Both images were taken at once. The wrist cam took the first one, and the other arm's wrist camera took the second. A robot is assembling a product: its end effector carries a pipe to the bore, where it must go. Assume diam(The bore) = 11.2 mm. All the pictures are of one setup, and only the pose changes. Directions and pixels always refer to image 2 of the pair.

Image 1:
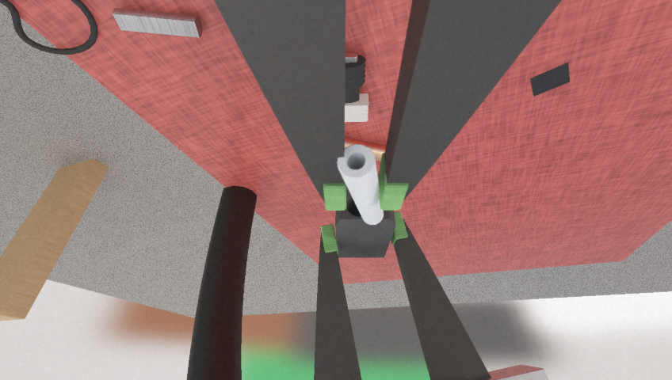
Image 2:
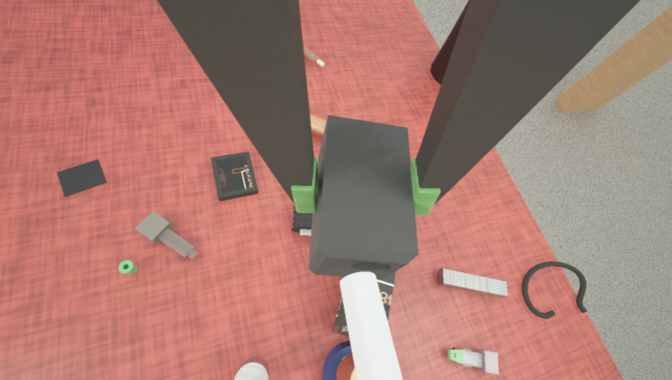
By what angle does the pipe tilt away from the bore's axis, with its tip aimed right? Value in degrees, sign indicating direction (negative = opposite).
-13

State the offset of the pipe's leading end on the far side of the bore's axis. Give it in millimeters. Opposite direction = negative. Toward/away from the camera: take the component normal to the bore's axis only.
-9

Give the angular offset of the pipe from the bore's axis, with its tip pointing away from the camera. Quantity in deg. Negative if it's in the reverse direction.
11

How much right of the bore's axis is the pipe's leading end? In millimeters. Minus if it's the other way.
-3

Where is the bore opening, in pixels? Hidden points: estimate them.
[370, 267]

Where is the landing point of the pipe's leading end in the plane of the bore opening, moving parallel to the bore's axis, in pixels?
[357, 259]

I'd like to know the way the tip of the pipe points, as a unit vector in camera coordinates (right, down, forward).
[-0.16, -0.76, 0.63]

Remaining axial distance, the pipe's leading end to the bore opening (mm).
5 mm

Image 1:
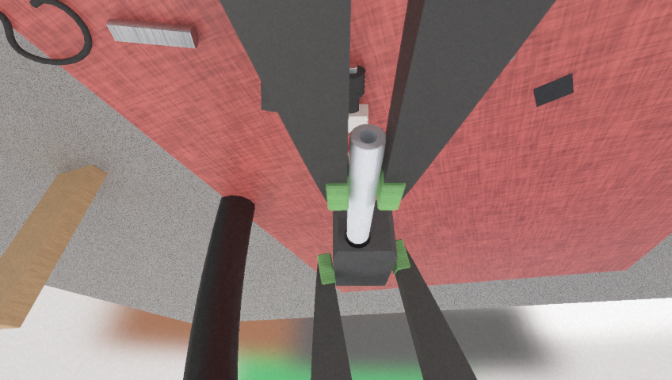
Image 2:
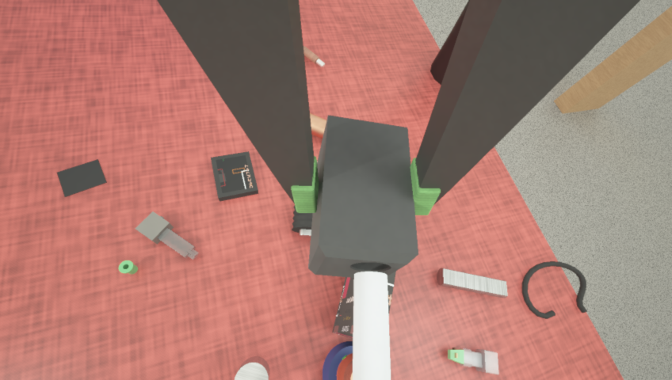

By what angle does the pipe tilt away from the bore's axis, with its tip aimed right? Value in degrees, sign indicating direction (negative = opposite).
0

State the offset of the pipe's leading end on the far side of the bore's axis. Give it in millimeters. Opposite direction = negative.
0

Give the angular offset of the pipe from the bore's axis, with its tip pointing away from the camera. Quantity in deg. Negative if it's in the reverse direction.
0

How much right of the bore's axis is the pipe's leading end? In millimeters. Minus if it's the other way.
0

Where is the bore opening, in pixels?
[370, 267]

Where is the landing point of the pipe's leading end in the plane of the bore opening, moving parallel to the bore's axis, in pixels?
[370, 267]

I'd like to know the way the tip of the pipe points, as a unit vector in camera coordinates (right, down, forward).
[0.04, -0.89, 0.46]

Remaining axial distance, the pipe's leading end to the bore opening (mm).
2 mm

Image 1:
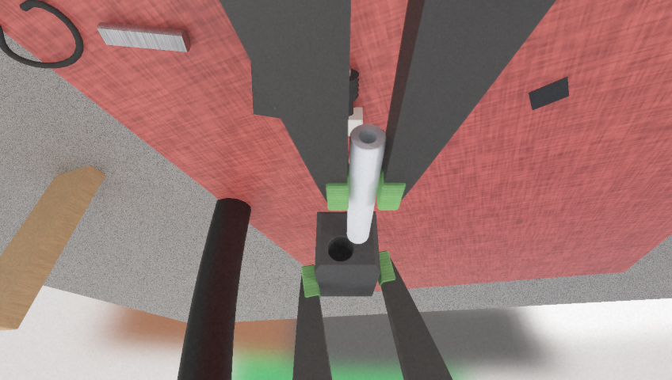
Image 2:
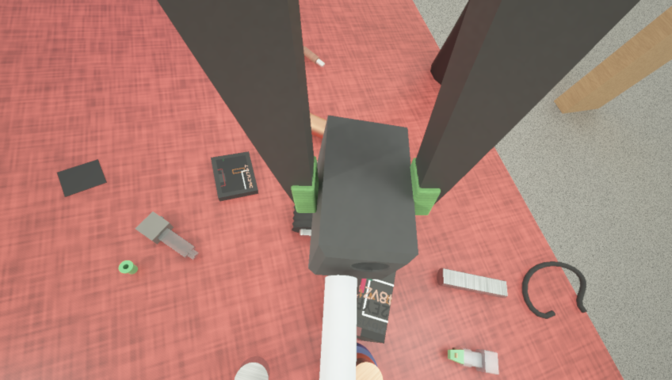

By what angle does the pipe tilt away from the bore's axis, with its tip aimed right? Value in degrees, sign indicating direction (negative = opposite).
0

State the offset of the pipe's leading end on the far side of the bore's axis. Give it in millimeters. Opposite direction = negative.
4

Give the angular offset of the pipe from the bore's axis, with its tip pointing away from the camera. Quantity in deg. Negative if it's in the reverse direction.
0

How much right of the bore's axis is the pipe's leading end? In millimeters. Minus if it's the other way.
-9

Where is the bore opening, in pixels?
[370, 267]

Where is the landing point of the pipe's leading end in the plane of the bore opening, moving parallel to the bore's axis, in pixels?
[341, 269]

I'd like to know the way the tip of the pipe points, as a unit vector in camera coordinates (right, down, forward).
[0.04, -0.89, 0.46]

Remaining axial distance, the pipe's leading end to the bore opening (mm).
3 mm

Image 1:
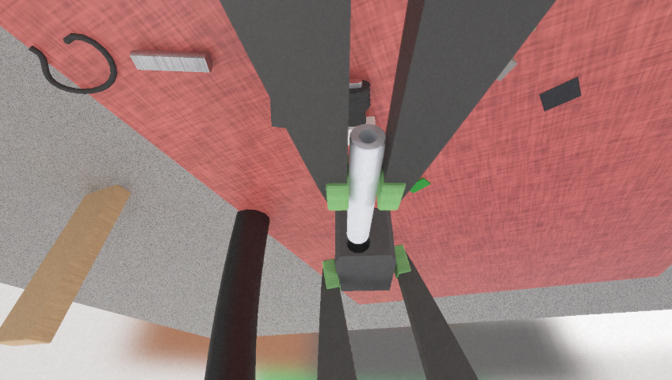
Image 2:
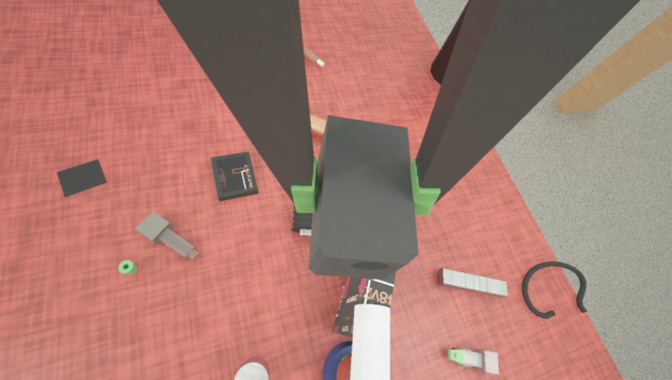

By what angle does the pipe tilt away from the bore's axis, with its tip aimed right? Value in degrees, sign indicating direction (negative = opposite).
3

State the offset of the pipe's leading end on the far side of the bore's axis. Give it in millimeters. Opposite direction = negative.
-1

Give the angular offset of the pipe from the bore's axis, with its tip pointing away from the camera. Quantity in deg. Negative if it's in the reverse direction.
3

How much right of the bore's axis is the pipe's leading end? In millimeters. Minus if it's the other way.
0

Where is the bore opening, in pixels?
[370, 267]

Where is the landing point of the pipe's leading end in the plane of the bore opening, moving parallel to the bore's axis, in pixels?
[371, 266]

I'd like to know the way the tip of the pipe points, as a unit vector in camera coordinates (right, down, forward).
[0.10, -0.86, 0.50]

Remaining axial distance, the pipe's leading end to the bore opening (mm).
11 mm
